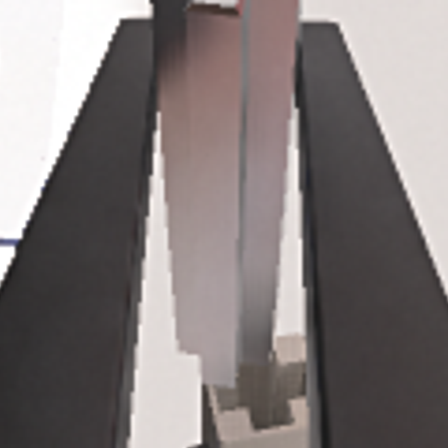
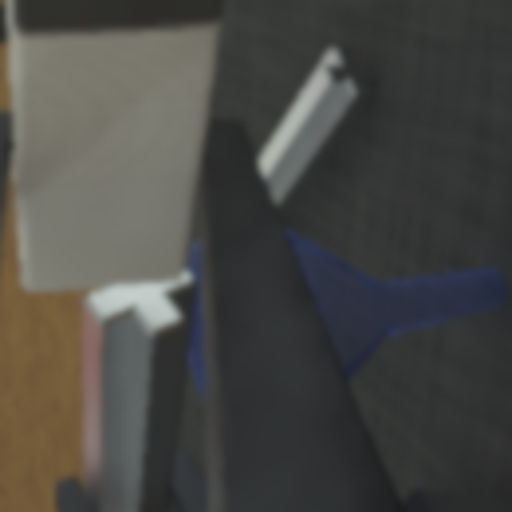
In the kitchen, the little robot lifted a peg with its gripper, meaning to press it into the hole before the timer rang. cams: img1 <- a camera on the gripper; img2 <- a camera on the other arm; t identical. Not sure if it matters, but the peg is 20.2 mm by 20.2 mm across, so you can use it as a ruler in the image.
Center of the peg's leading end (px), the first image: (226, 347)
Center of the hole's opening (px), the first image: (263, 385)
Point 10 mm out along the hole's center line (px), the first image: (265, 366)
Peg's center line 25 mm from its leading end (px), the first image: (226, 289)
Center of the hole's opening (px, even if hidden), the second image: (96, 224)
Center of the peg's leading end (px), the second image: (141, 287)
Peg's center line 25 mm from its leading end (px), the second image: (136, 364)
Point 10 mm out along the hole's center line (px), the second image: (94, 261)
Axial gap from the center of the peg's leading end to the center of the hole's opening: 20.2 mm
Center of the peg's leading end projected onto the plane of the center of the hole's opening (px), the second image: (148, 216)
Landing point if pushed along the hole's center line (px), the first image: (225, 389)
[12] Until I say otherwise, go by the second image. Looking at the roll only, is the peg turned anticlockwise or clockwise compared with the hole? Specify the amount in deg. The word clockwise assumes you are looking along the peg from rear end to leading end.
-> Clockwise, 22°
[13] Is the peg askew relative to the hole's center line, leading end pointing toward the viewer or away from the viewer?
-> Away
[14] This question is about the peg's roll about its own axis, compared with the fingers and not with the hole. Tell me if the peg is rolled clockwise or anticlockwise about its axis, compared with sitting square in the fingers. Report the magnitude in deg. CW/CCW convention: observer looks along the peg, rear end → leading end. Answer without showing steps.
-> Clockwise, 9°
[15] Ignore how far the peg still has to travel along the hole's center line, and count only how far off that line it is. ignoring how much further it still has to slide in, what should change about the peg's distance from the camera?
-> make it closer
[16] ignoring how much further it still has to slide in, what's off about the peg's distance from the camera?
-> it's too far
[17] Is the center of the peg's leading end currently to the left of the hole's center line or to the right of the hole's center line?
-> Right
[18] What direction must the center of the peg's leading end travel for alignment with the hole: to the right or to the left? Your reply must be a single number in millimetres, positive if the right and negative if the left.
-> -8.6
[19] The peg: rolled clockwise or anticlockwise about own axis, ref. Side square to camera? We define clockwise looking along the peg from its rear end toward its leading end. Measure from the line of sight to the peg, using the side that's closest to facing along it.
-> Clockwise
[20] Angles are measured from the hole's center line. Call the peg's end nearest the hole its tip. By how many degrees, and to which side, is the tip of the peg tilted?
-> 2° to the left
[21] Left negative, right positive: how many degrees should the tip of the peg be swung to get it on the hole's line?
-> 2°
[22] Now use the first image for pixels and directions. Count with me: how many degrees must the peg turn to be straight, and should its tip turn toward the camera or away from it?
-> 2 degrees, toward the camera.
